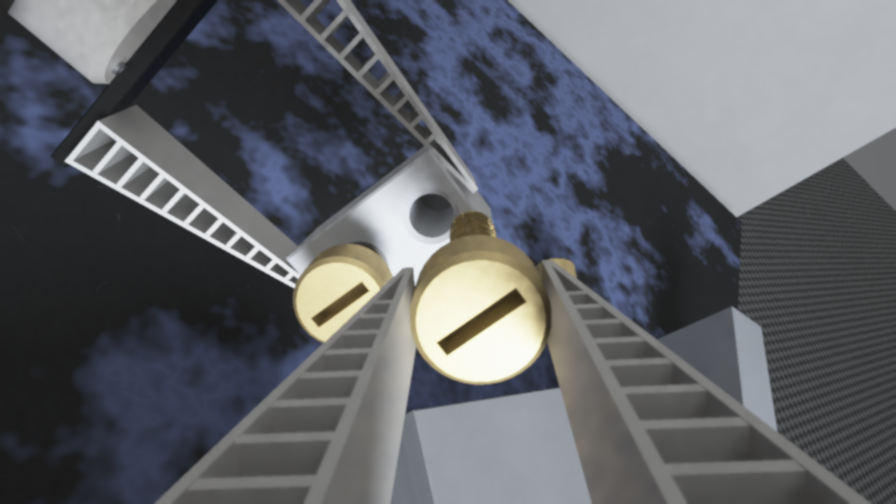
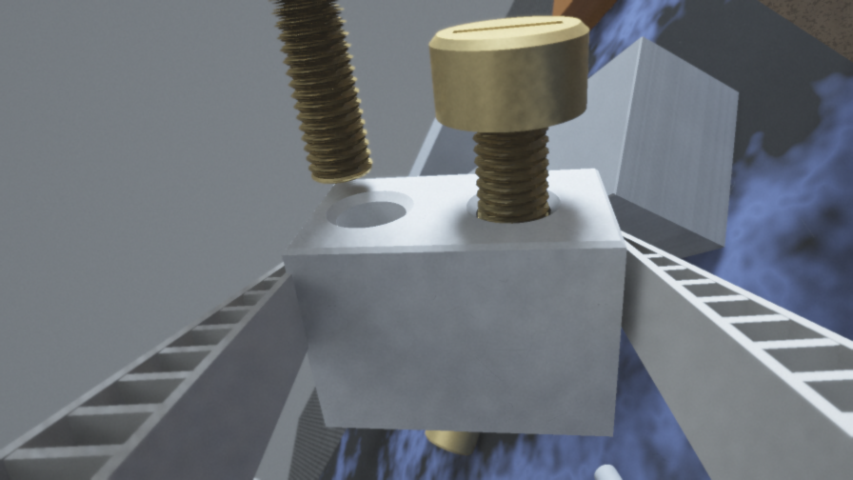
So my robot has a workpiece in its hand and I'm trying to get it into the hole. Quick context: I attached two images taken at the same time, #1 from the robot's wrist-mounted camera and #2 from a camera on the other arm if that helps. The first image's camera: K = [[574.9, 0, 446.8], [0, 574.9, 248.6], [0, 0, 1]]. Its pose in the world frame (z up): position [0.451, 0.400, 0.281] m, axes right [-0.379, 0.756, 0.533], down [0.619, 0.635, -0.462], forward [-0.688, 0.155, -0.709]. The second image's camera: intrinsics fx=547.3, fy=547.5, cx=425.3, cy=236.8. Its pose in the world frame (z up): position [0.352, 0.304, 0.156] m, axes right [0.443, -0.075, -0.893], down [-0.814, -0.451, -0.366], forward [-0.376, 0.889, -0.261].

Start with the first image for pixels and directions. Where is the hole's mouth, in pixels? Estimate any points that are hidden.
(431, 217)
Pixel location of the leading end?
(472, 231)
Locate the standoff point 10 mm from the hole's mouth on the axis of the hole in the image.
(429, 223)
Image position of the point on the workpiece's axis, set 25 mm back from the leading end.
(474, 249)
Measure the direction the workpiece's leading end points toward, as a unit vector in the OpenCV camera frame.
[0.02, -0.25, 0.97]
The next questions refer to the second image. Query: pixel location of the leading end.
(342, 172)
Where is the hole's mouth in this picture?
(370, 208)
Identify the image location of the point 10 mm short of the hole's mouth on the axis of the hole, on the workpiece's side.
(363, 167)
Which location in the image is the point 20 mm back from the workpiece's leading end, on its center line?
(325, 92)
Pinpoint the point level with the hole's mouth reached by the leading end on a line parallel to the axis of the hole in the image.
(345, 189)
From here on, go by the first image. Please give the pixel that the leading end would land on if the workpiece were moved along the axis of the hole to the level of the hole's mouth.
(472, 228)
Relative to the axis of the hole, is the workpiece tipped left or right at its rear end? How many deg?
0.7 degrees right
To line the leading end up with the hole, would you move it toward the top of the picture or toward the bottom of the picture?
Up
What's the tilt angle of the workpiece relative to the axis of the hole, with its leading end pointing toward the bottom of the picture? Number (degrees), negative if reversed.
1.4
